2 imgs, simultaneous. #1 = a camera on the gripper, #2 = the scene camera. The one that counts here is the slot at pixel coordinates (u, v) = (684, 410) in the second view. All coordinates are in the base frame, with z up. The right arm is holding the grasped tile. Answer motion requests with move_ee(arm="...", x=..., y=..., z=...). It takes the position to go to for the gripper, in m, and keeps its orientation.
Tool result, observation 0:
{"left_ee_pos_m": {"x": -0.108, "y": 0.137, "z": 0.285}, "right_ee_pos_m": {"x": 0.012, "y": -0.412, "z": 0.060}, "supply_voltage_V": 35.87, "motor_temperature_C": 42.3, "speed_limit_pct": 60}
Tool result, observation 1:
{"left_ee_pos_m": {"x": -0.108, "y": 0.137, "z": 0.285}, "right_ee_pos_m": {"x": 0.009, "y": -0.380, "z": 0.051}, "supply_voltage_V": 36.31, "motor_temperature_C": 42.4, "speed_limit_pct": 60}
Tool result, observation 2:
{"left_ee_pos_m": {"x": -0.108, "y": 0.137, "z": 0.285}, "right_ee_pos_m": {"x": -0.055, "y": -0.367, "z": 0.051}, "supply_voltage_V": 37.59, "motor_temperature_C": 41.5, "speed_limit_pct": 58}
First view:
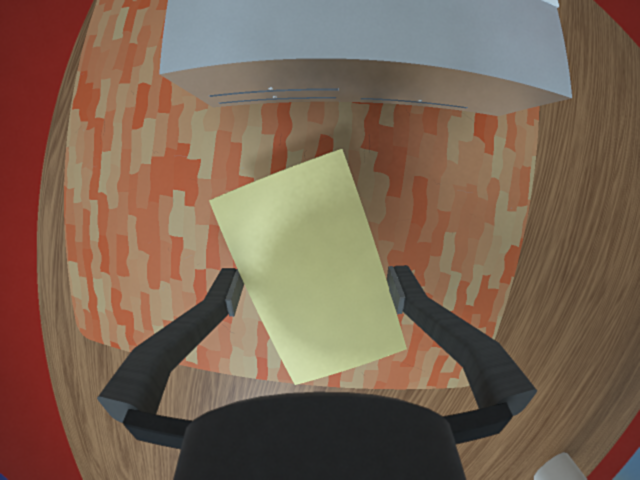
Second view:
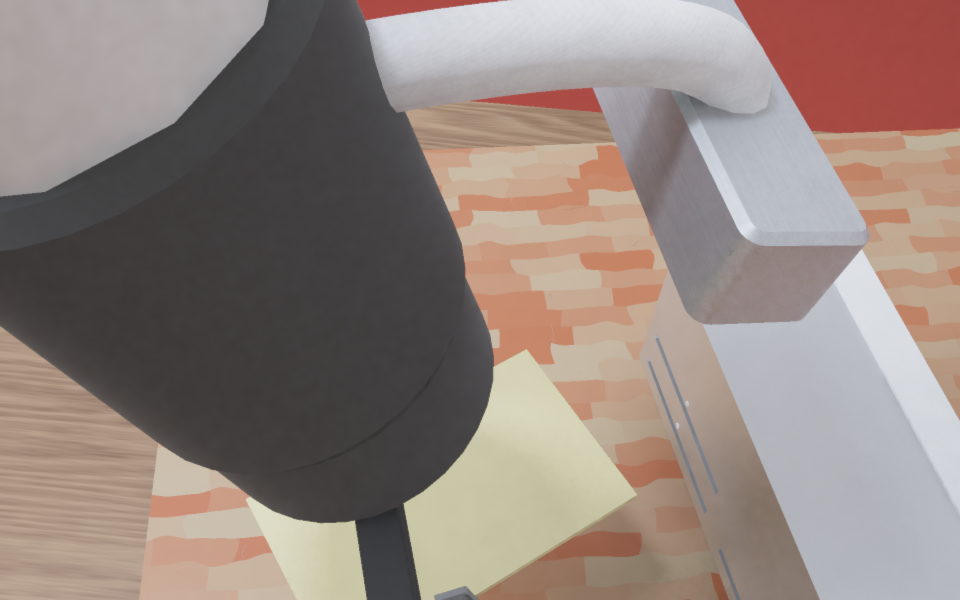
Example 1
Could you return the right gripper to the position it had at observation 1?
move_ee(arm="right", x=0.009, y=-0.380, z=0.051)
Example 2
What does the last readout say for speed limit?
58%
